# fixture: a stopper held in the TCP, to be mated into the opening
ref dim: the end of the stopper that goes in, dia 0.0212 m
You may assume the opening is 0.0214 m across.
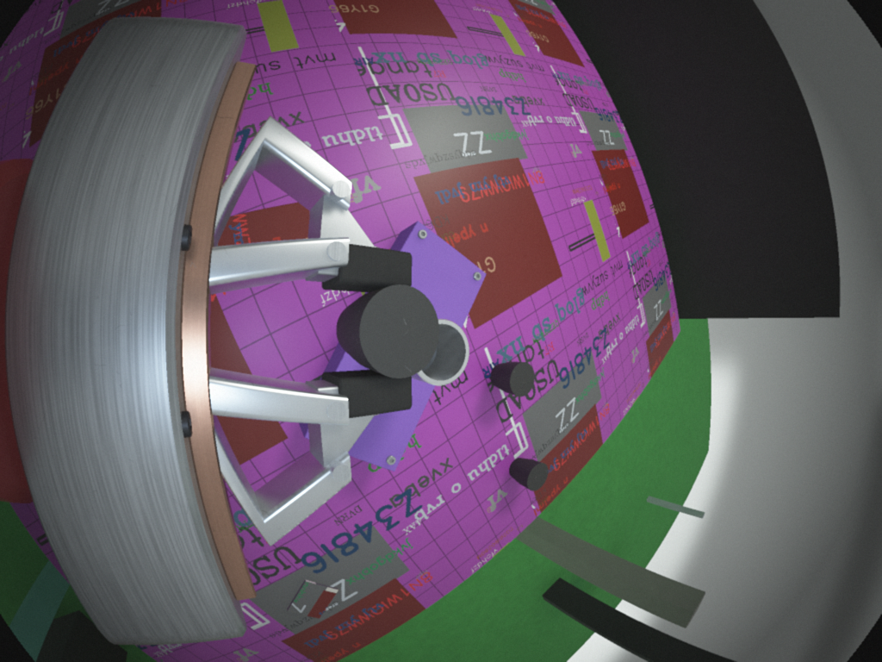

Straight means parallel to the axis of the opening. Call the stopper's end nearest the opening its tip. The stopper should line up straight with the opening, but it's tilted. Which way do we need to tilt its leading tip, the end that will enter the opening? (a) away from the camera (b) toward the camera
a
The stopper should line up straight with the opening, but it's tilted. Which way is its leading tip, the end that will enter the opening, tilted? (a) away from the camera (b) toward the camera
b
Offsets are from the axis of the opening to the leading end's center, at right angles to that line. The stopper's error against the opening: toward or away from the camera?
Toward
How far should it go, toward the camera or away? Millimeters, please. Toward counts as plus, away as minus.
-35.0 mm
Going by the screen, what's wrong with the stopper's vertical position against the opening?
It's high
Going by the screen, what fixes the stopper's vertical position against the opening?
Bring it lower
